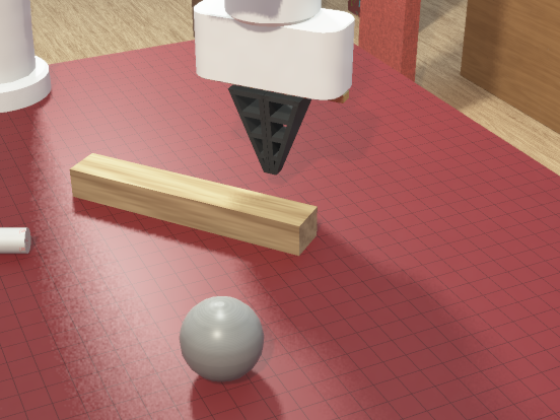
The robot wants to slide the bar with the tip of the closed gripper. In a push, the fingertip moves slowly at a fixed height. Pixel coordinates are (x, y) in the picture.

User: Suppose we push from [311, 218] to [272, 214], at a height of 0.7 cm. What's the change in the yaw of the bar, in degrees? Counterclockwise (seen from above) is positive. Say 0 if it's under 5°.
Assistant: 0
